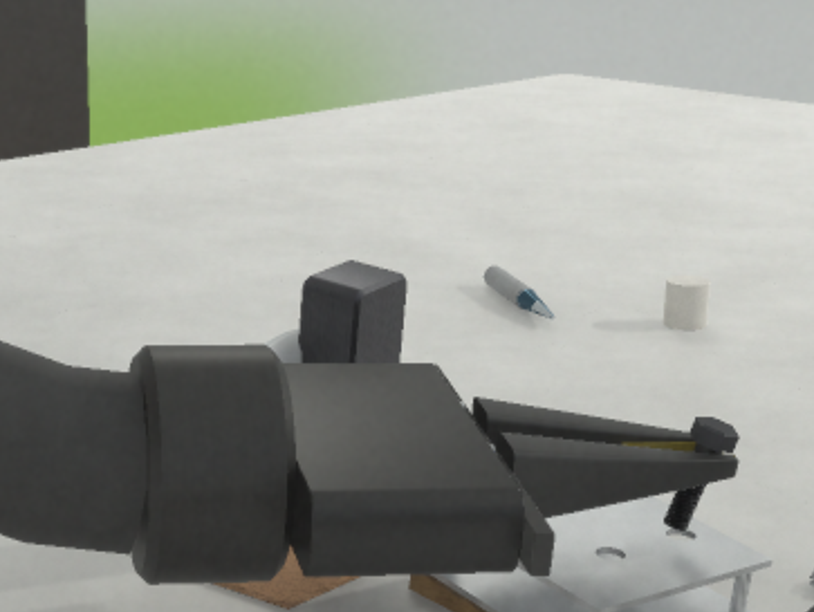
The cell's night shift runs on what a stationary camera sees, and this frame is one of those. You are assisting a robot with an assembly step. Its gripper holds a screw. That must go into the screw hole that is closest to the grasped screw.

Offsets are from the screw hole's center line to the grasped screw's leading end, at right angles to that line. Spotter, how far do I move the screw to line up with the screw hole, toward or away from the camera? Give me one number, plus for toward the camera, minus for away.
-8.6 mm
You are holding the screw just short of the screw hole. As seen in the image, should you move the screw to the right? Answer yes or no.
Yes
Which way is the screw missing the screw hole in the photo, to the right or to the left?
It's missing it to the left.
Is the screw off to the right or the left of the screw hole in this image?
The left
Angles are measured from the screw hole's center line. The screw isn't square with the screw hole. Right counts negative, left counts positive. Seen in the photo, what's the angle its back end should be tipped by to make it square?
14°
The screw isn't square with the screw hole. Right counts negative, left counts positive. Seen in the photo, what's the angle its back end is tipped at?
-14°
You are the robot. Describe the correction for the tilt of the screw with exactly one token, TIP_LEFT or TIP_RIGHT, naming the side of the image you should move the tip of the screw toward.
TIP_RIGHT
